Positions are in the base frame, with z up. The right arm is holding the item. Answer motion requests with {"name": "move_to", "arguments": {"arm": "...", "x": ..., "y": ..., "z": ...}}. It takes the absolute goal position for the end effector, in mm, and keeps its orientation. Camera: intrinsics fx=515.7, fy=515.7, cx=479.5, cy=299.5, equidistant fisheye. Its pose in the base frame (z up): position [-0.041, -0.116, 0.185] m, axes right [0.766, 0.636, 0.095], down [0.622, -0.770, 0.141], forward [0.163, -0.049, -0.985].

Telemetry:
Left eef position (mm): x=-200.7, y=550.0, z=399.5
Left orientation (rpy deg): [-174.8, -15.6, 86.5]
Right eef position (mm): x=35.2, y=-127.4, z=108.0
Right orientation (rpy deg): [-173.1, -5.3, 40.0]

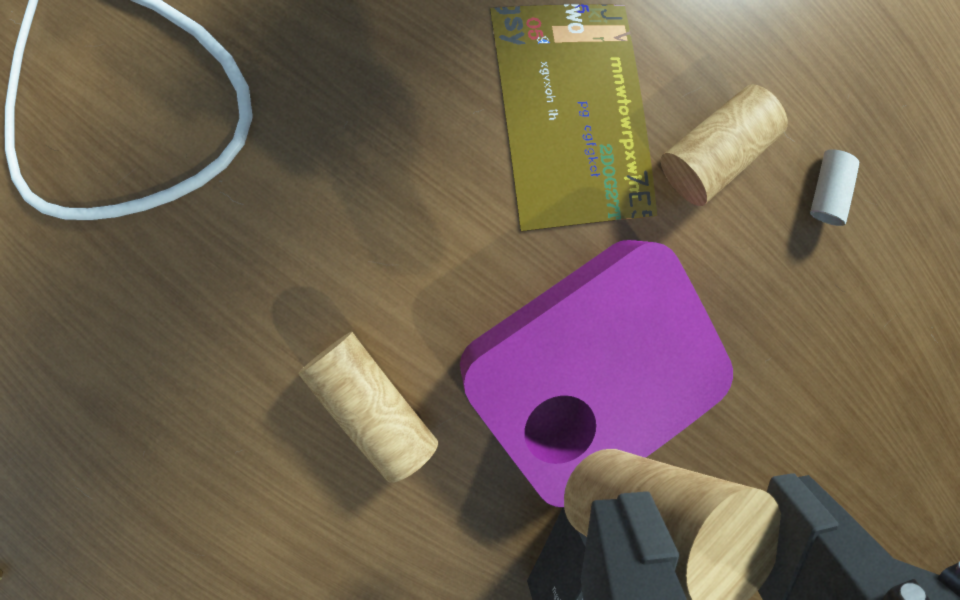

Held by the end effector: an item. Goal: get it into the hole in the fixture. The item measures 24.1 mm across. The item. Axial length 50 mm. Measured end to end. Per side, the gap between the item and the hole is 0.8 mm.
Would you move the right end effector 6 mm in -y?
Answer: {"name": "move_to", "arguments": {"arm": "right", "x": 35.2, "y": -133.4, "z": 108.0}}
